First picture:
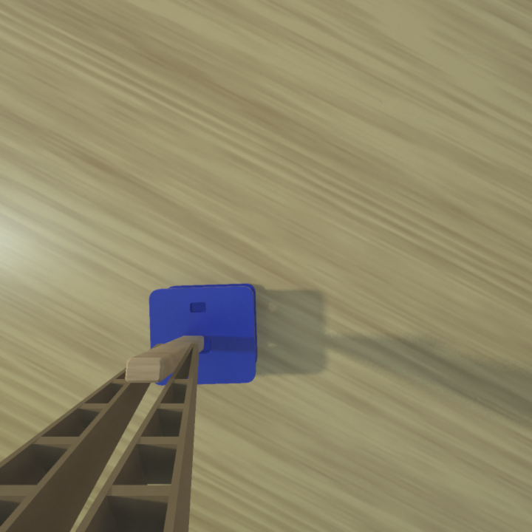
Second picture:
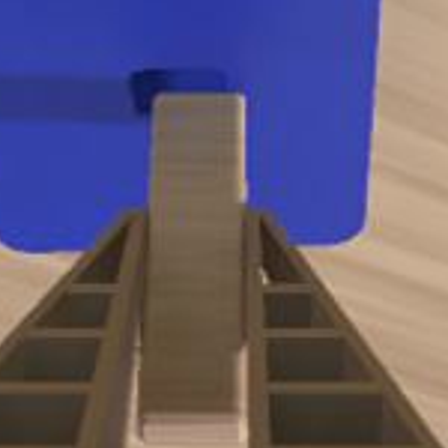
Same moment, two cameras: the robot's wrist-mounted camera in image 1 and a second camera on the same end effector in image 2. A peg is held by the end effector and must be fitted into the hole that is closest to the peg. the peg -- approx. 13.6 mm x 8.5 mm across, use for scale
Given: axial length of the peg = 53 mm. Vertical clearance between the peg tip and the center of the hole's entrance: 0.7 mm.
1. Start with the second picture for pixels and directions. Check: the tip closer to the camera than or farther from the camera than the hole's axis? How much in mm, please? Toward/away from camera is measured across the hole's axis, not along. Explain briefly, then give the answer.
The second picture: tip at (200, 107), hole at (177, 93)
The first picture: tip at (193, 342), hole at (199, 345)
Let g be the gap along the axis, d the offset away from the second picture's camera, and s the offset to the right in the second picture
s ≈ 3.6 mm
In the second picture it looks 1.9 mm out along the axis: 0.64 g + 0.77 d - 0.01 s = 1.9
In the first picture it looks 0.9 mm out along the axis: 0.44 g - 0.72 d + 0.54 s = 0.9
Solving: g = 0.7 mm, d = 1.9 mm
Final answer: 1.9 mm farther
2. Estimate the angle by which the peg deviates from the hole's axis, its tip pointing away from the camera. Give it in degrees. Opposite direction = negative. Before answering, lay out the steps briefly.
If it were straight, the peg would be seen about 40° from end-on
It's seen about 49° from end-on
Its tail end leans 49 - 40 = 9° farther from the camera, so its tip points closer to the camera
Final answer: -9
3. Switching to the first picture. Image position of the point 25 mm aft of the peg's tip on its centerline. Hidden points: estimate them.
(175, 352)
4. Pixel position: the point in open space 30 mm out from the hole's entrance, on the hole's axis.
(178, 369)
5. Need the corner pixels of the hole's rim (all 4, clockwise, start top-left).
(187, 339), (210, 338), (210, 352), (187, 353)
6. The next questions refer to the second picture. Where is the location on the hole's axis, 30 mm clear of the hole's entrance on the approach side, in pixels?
(169, 238)
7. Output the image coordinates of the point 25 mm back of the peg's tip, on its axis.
(196, 244)
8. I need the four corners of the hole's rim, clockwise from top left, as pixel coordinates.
(128, 71), (221, 69), (224, 114), (134, 116)
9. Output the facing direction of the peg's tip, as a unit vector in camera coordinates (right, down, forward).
[0.00, -0.80, 0.60]
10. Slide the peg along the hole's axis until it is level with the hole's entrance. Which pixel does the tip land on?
(200, 104)
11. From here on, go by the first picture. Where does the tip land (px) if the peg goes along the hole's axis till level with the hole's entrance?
(193, 342)
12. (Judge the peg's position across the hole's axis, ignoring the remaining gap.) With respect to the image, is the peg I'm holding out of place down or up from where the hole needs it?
up
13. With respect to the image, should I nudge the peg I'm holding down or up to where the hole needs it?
down
